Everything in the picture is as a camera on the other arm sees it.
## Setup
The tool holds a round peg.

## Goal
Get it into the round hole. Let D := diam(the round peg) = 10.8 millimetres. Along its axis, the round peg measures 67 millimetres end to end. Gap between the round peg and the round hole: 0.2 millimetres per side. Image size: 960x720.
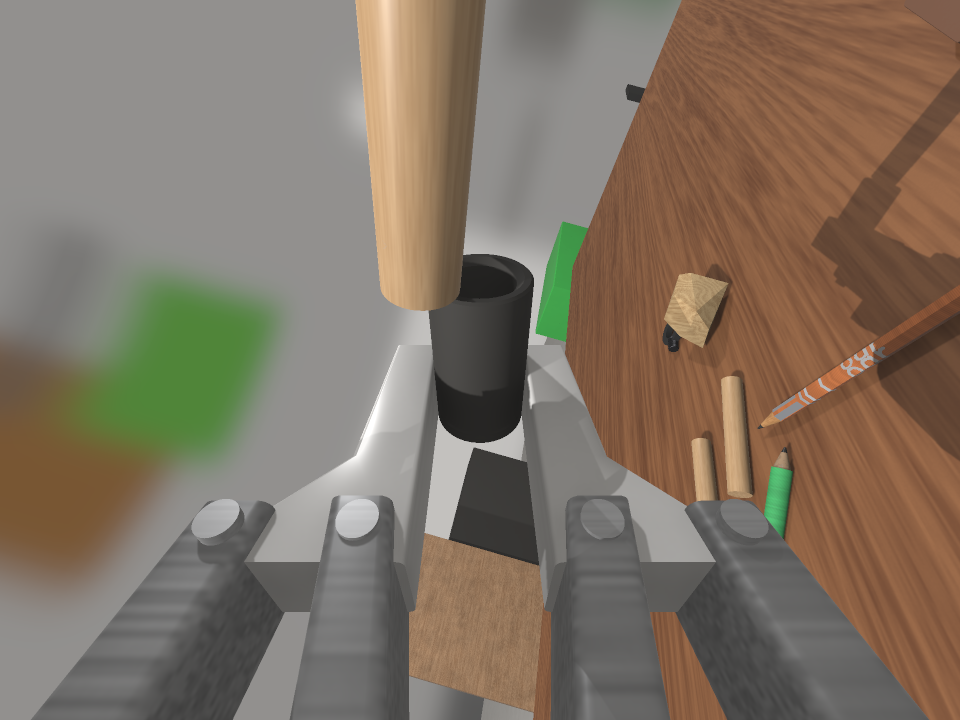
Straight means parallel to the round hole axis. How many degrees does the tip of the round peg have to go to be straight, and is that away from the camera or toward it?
7°, toward the camera
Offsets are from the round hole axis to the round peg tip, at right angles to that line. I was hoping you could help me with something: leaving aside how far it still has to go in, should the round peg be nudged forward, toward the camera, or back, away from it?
back
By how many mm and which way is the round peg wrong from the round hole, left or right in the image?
8.5 mm left
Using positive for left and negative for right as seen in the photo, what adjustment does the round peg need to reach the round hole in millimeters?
-8.5 mm
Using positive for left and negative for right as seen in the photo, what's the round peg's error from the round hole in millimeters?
+8.5 mm
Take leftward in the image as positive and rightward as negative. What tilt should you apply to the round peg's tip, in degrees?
-6°
